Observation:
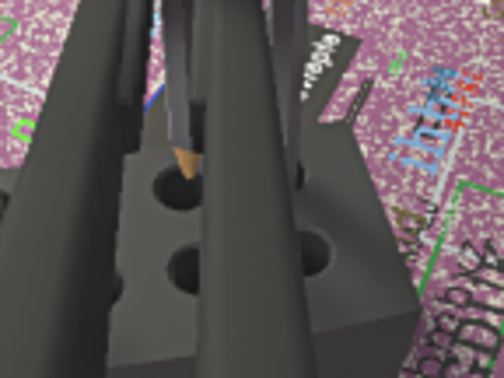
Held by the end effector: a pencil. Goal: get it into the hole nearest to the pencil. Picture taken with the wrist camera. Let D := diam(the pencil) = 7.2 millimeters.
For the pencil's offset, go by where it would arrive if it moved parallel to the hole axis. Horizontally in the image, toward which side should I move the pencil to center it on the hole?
The left.
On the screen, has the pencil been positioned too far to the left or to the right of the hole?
It has been positioned too far to the right.
